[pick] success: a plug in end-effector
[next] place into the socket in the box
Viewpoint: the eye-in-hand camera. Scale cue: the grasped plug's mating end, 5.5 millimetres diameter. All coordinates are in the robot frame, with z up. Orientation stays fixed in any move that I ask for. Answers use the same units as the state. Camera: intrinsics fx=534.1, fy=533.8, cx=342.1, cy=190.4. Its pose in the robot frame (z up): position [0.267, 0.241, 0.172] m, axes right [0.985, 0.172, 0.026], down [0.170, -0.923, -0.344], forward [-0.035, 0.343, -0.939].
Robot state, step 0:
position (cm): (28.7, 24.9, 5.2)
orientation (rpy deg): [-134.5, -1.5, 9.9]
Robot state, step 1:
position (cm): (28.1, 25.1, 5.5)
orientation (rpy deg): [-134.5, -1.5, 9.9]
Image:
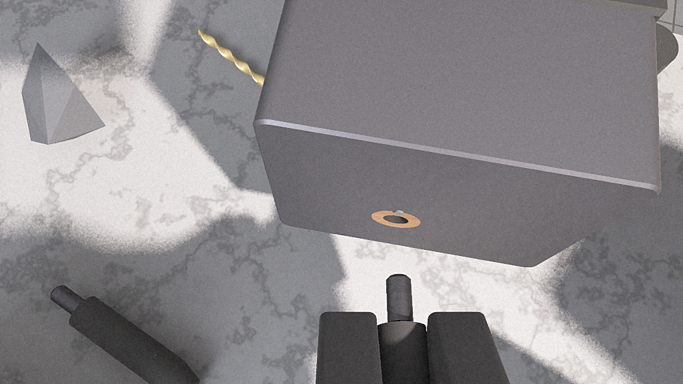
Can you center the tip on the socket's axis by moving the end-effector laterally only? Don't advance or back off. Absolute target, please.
(27.9, 25.1, 5.4)
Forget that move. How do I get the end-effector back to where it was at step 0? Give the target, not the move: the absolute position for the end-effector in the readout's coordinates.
(28.7, 24.9, 5.2)
